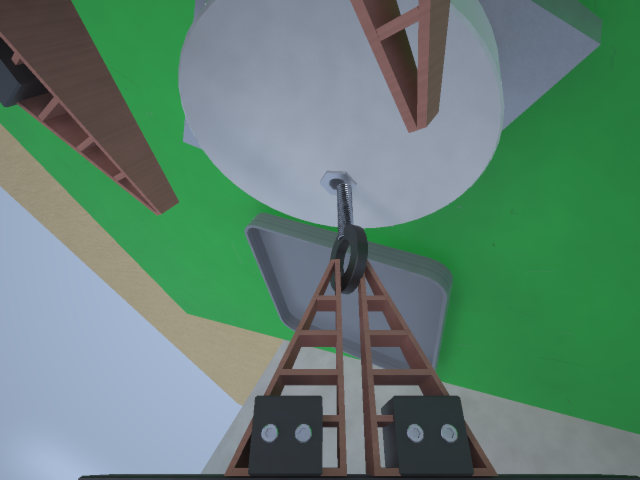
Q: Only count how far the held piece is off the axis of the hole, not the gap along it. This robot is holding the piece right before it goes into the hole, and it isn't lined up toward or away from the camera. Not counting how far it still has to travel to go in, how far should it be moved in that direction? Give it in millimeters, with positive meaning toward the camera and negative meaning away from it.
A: -2 mm

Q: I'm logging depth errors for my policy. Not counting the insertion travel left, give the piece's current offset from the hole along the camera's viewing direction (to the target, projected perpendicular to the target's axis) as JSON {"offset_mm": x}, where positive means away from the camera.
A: {"offset_mm": -2}

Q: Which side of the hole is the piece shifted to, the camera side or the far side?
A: The camera side, 2 mm.

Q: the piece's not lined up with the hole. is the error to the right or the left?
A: to the right

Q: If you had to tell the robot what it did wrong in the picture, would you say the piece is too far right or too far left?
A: I'd say it's too far right.

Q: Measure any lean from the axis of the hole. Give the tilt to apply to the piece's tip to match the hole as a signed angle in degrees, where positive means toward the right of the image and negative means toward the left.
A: +11°
